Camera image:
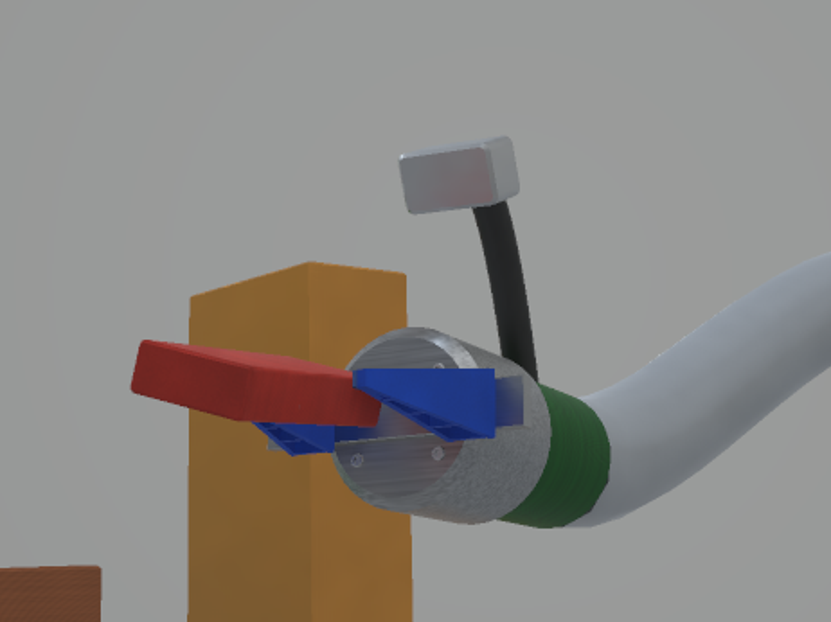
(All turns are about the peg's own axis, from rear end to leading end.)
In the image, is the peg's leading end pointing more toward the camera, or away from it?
toward

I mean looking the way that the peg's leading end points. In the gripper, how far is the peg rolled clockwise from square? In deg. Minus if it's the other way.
-17

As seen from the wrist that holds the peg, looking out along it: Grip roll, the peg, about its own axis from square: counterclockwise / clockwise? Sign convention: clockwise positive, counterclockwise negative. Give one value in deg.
-17
